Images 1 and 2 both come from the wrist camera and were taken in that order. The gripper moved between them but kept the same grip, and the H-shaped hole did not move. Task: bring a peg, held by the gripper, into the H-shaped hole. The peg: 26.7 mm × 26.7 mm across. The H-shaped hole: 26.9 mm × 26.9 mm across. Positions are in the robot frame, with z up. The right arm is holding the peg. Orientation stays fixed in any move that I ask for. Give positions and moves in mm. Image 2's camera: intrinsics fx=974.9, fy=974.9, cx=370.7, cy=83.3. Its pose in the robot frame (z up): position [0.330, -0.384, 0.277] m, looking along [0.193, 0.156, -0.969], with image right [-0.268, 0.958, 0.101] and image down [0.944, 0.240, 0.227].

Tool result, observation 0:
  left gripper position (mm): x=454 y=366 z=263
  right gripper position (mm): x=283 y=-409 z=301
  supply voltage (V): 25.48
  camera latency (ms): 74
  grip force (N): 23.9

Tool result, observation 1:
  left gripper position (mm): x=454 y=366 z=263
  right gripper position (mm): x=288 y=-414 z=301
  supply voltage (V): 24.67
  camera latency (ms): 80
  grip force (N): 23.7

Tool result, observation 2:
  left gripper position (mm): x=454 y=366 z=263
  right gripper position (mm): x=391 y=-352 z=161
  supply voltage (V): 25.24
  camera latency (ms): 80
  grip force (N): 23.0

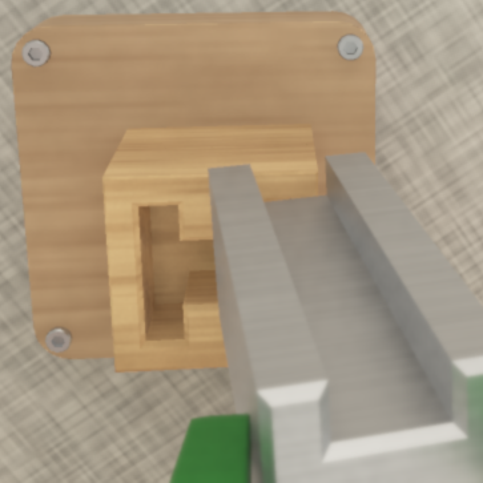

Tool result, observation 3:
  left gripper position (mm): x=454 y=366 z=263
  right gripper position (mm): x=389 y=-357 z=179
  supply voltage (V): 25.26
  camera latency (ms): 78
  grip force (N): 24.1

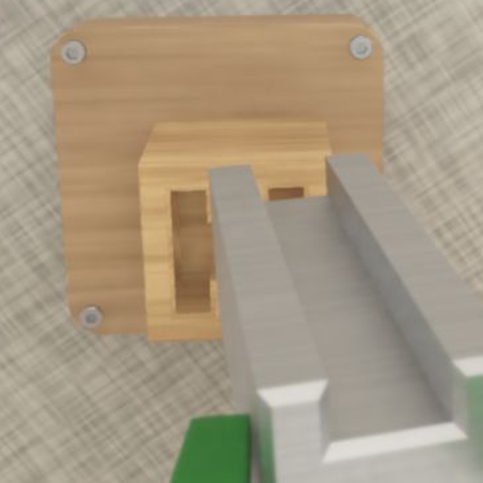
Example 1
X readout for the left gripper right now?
454
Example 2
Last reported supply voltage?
25.26 V
